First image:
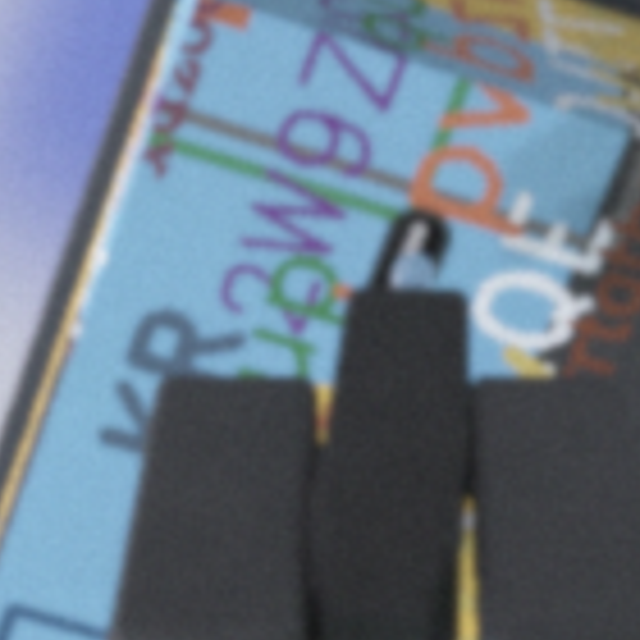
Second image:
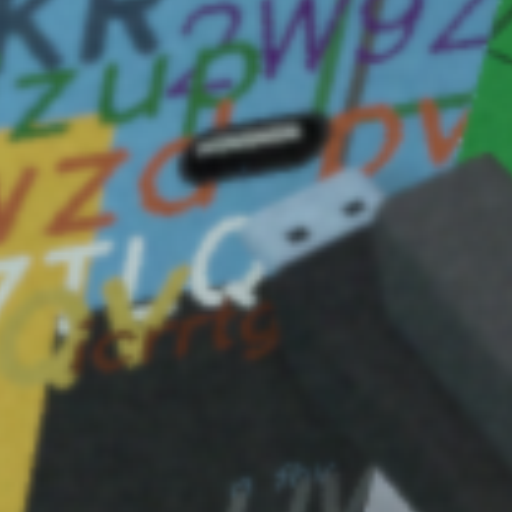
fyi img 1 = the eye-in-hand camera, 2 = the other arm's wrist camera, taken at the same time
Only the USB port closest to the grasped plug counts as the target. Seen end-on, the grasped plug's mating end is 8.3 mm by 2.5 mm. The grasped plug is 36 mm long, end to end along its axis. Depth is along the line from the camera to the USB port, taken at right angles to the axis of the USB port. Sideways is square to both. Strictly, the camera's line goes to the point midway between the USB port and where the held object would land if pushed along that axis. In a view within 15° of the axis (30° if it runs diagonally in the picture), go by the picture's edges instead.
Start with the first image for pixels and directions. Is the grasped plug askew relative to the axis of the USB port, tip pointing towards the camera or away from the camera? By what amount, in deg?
away, 1°
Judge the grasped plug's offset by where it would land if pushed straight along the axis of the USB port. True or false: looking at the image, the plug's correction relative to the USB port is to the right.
False
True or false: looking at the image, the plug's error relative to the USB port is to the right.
True
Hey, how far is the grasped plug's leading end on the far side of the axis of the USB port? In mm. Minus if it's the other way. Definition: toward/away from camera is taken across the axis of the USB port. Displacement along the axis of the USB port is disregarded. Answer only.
0
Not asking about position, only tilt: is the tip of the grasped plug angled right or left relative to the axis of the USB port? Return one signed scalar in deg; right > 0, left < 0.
4
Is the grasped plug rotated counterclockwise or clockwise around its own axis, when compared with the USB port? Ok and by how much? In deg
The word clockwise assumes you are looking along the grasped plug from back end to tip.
counterclockwise, 19°
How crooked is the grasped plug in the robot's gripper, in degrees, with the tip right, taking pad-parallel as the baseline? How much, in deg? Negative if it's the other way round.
4
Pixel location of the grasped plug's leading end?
(414, 310)
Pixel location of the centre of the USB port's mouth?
(404, 273)
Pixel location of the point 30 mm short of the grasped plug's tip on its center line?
(383, 608)
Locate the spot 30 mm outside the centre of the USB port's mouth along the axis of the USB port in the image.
(406, 560)
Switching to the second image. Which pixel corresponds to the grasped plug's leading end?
(300, 205)
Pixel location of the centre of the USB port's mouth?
(254, 148)
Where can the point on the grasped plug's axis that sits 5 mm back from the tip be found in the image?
(344, 254)
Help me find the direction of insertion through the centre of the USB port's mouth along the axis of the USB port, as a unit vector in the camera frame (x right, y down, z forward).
[-0.31, -0.55, 0.77]
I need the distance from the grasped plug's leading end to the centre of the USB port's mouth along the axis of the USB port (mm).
5 mm
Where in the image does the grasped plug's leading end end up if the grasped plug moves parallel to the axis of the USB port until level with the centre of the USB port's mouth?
(258, 154)
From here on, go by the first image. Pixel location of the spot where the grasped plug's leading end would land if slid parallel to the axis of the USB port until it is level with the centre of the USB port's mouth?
(413, 271)
